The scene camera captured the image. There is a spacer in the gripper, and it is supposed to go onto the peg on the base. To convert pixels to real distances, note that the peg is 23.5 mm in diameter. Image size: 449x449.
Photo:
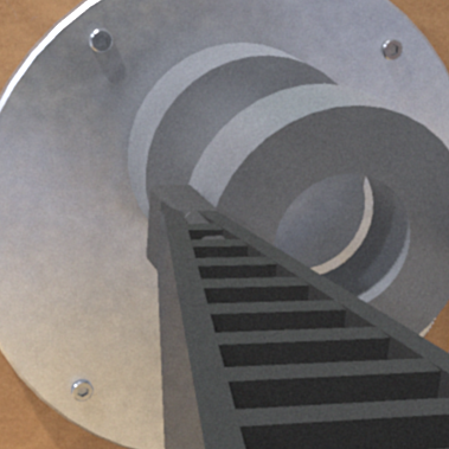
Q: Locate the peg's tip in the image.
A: (306, 208)

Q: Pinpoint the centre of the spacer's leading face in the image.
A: (309, 213)

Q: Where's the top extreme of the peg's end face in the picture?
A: (307, 147)

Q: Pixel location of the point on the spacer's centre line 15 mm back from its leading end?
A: (340, 241)

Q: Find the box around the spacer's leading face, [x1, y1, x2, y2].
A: [181, 84, 431, 335]

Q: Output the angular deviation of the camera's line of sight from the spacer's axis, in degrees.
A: 27.7°

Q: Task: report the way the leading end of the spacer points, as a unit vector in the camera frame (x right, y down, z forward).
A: [-0.26, -0.30, 0.92]

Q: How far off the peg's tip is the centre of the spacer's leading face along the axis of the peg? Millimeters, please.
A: 5.8 mm

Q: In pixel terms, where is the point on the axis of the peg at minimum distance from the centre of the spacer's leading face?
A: (317, 217)

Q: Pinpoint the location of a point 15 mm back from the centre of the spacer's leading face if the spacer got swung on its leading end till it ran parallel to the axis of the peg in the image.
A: (341, 238)

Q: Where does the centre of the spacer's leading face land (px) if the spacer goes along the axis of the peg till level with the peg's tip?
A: (298, 204)

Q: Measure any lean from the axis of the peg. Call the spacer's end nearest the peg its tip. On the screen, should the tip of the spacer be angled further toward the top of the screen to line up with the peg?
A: No

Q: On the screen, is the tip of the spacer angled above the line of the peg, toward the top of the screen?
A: Yes

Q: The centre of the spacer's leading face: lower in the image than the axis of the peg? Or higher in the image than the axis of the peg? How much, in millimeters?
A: Higher, 1.0 mm

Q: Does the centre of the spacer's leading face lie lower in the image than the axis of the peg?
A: No
